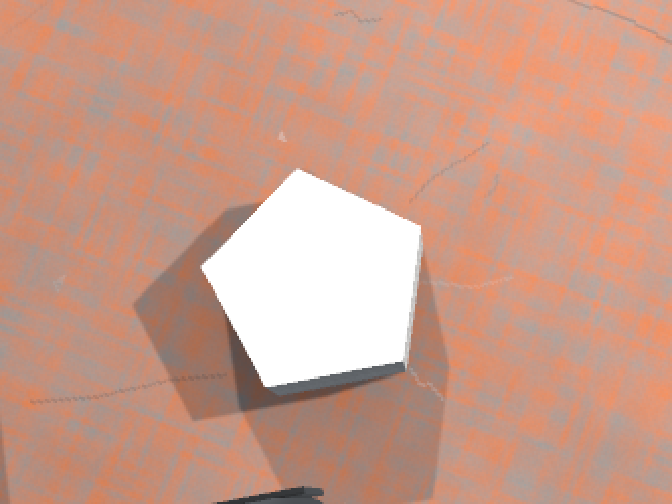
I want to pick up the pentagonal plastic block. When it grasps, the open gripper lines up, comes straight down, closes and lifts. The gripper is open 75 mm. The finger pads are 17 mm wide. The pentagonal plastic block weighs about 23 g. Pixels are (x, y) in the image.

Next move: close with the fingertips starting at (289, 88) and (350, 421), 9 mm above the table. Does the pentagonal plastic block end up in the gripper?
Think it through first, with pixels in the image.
Way in: clear.
The fingers overlap it by 10 mm from their tips.
Width at the pads: 43 mm
Once gripped, the pads press on it head-on.
Weight: about 23 g
Center of mass: (322, 289), 2 mm horizontally from the middle of where it's gripped
The pads can hold that.
Answer: Yes
